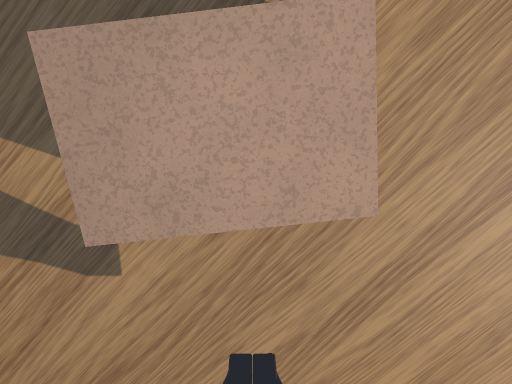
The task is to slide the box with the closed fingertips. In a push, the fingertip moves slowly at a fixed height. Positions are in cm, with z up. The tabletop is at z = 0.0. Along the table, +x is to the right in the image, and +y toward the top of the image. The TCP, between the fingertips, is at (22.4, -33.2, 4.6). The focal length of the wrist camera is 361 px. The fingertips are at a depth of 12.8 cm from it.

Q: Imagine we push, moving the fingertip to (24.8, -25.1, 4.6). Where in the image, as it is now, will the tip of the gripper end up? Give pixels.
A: (331, 151)

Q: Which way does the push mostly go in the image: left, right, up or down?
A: up

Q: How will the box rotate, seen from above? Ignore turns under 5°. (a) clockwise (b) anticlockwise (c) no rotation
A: b

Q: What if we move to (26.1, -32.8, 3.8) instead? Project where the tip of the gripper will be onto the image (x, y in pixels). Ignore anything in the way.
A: (349, 349)
